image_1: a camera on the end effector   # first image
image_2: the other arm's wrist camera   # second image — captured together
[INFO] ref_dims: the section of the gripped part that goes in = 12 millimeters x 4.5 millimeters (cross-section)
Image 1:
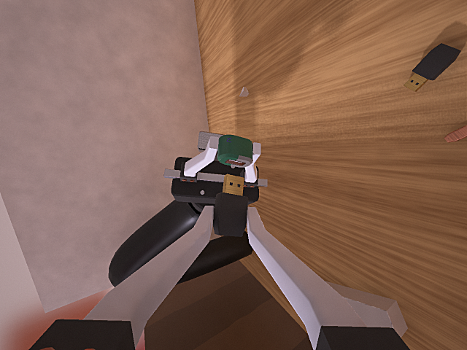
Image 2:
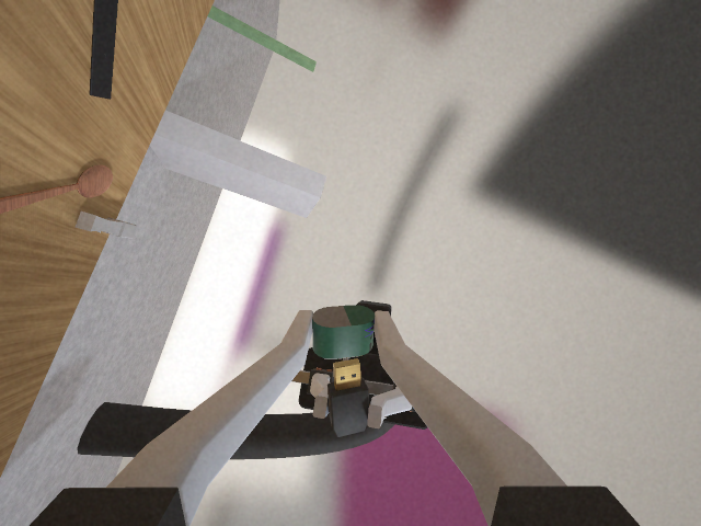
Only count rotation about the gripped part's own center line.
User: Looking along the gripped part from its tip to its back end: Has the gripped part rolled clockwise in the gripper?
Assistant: no
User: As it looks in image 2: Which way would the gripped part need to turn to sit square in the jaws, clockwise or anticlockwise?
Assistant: clockwise
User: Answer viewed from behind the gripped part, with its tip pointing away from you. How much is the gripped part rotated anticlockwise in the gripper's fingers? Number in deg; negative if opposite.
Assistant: -25
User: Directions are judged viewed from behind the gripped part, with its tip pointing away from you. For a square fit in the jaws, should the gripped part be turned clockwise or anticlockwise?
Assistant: anticlockwise
